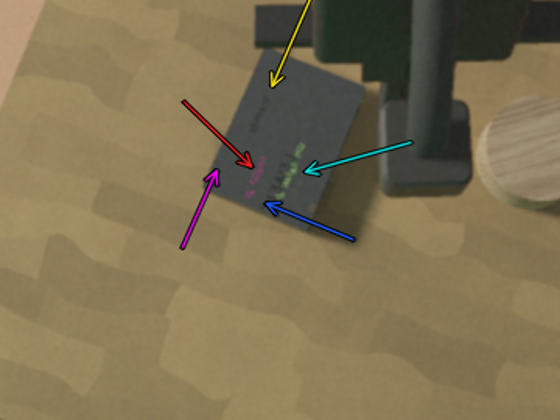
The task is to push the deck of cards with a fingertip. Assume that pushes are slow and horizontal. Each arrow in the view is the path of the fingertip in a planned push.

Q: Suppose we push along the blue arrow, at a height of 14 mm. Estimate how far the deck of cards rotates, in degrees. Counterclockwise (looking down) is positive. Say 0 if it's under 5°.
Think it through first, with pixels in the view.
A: The push goes from (353, 239) to (266, 203).
In the view, it goes mostly left.
The center of mass is at (285, 139).
The push's line passes below the center of mass.
Pushing left, below the center of mass, turns it clockwise.
Answer: -30
